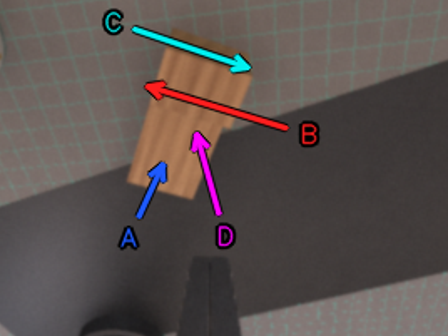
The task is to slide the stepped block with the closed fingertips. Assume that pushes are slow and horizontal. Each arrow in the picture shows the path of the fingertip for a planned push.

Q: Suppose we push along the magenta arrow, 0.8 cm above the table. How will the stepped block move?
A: It slides, and turns clockwise by about 20° (seen from above).
